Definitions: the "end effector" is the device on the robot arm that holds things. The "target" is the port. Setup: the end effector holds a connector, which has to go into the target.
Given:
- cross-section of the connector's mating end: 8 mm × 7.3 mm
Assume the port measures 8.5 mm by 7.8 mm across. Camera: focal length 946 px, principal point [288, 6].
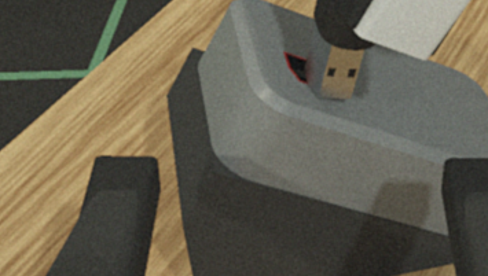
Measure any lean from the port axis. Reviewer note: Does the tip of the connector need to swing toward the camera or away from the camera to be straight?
The tip needs to swing 11.7° toward the camera.

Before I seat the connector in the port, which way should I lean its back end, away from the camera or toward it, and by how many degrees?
Away from the camera, by 11.7 degrees.

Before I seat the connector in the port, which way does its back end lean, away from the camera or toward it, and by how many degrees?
Toward the camera, by 11.7 degrees.

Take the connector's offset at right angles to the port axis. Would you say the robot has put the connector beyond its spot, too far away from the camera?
No

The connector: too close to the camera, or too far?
Too close

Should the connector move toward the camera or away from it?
away

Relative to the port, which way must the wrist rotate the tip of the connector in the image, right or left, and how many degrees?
Left, 13.9 degrees

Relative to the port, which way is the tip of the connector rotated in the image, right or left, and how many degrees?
Right, 13.9 degrees

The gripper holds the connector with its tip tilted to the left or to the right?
The tip is tilted to the right.

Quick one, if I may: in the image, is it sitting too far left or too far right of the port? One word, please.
right
